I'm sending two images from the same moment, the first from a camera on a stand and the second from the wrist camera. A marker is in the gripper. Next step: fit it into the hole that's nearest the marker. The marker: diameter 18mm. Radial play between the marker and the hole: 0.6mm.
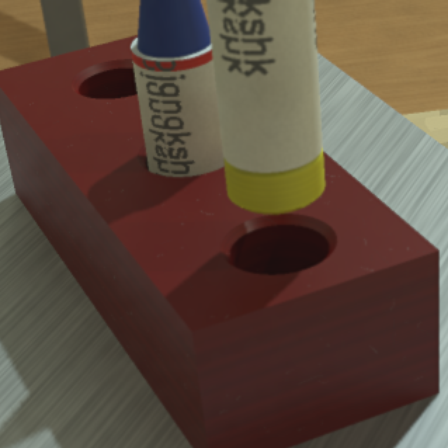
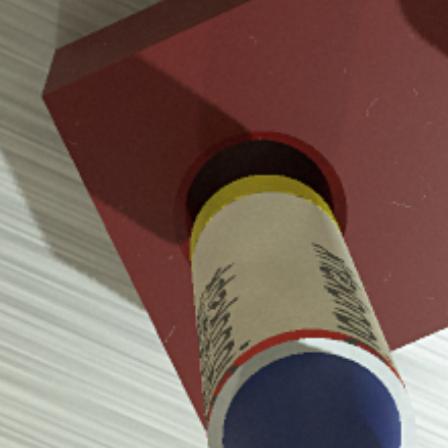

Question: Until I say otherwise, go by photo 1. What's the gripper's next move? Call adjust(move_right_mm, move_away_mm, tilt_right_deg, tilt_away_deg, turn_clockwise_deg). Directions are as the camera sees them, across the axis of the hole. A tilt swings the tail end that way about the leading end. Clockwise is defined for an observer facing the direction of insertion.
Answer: adjust(-0.4, 0.3, 0, 0, 0)
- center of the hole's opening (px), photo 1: (278, 243)
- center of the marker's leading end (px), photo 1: (276, 192)
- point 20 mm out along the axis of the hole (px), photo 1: (270, 147)
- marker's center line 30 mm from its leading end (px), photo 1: (263, 36)
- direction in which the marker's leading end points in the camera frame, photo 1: [0.08, 0.78, 0.62]
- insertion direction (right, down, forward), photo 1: [0.08, 0.78, 0.62]
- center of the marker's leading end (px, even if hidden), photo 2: (264, 244)
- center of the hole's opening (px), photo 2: (260, 215)
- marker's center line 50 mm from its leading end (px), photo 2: (305, 410)
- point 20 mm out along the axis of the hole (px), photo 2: (272, 264)
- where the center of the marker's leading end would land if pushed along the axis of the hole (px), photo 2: (257, 218)
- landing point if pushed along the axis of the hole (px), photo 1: (280, 243)
